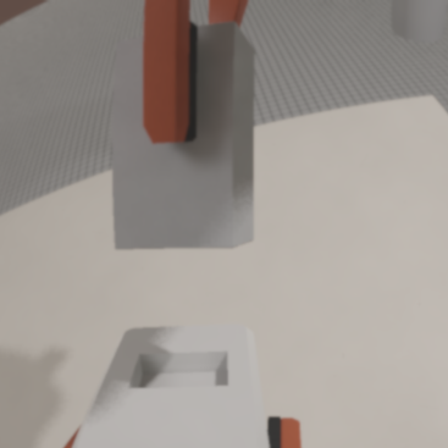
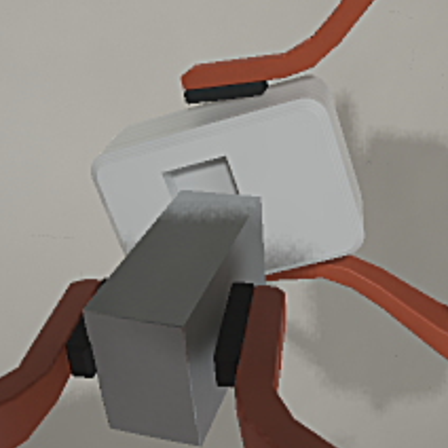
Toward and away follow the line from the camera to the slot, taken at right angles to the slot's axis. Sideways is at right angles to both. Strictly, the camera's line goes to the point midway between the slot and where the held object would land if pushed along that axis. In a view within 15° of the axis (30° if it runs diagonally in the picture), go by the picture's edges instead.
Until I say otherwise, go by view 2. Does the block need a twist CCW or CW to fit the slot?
It needs a 16° twist CCW.
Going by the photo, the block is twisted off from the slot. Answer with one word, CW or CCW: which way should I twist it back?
CCW
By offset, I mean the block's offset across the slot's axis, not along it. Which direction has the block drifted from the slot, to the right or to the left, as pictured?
It has drifted to the right.
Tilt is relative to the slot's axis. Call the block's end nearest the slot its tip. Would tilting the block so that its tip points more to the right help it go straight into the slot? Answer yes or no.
no
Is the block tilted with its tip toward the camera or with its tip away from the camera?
It's tilted 6° with its tip toward the camera.
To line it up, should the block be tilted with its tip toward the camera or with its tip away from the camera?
Tilt it 6° with its tip away from the camera.
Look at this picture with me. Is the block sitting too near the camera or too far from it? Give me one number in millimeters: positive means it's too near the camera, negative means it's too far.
+7.3 mm
